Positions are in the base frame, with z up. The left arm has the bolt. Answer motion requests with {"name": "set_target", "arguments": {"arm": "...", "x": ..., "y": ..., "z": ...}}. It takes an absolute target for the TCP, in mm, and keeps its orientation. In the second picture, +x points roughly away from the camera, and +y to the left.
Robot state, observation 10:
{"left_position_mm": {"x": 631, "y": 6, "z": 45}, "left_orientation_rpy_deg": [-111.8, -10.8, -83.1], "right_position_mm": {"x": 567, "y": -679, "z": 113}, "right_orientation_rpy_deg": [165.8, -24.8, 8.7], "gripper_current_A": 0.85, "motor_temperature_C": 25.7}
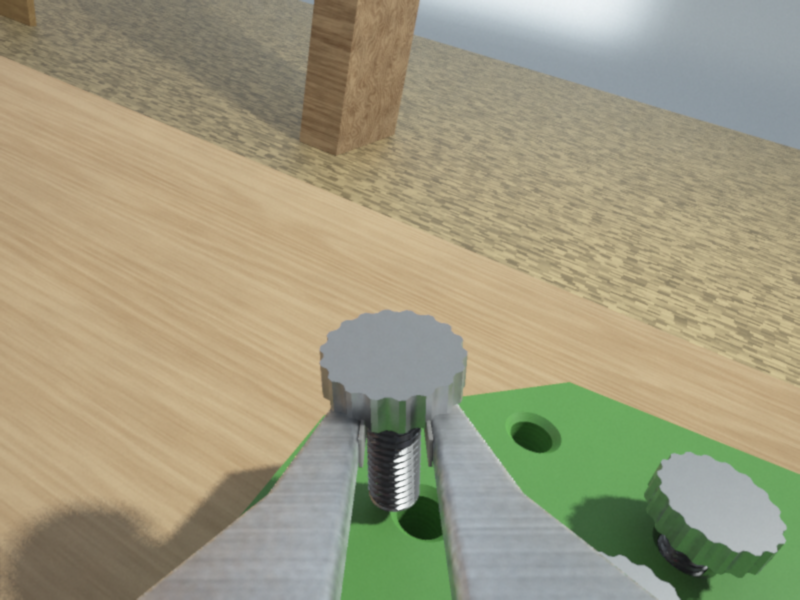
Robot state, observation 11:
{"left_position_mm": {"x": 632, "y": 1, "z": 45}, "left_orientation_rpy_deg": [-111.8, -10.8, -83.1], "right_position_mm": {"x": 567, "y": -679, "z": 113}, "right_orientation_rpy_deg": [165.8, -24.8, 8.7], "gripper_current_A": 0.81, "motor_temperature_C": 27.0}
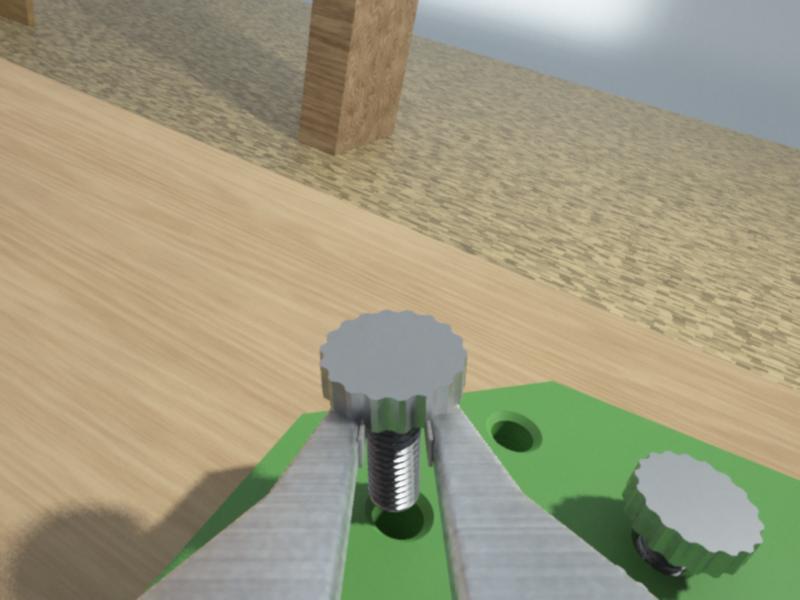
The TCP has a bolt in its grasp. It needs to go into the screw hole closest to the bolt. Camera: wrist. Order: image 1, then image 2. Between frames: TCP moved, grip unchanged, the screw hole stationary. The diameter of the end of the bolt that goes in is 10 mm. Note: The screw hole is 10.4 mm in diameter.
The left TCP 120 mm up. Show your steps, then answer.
Now at {"x": 632, "y": 1, "z": 45}
Move by {"x": 0, "y": 0, "z": 120}
x: 632 + 0 = 632
y: 1 + 0 = 1
z: 45 + 120 = 165
Answer: {"name": "set_target", "arguments": {"arm": "left", "x": 632, "y": 1, "z": 165}}
